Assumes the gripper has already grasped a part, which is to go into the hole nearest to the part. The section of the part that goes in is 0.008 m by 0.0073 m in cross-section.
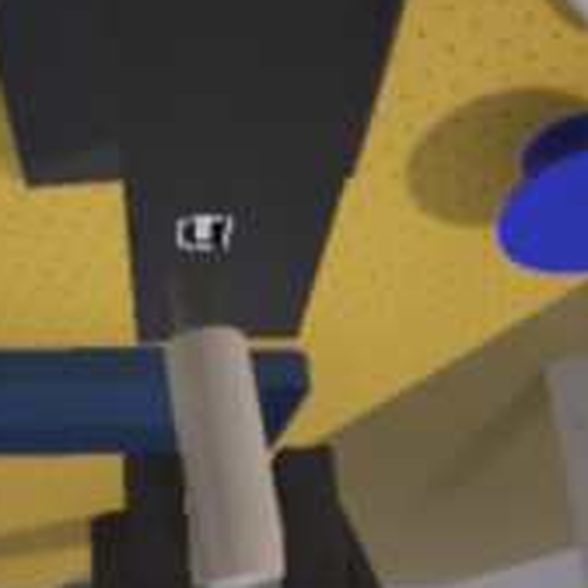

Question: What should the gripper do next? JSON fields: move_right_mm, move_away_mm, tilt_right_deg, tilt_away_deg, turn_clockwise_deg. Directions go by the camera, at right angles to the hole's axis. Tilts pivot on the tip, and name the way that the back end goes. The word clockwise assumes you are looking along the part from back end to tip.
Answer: {"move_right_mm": 2.5, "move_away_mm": 3.0, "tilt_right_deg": -5, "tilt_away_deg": 2, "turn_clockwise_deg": -1}
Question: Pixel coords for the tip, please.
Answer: x=192, y=279
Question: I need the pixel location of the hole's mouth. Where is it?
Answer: x=203, y=232
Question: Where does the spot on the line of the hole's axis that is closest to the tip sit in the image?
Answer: x=208, y=288
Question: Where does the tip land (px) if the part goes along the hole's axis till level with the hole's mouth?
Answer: x=187, y=223
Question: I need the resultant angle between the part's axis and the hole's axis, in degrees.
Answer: 5°
